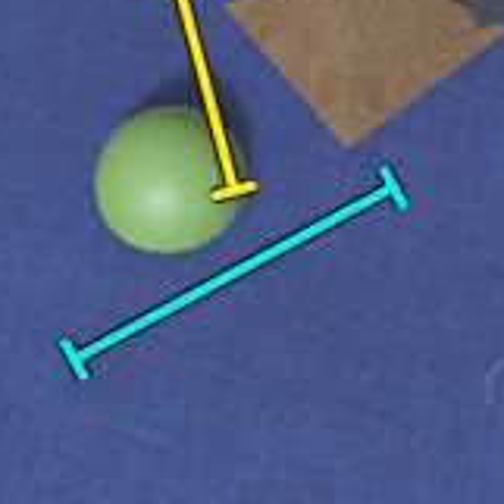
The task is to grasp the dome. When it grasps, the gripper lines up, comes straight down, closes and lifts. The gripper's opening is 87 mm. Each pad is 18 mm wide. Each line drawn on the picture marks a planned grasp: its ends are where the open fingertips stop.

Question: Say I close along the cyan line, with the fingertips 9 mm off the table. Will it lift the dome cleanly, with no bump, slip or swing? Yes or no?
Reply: No
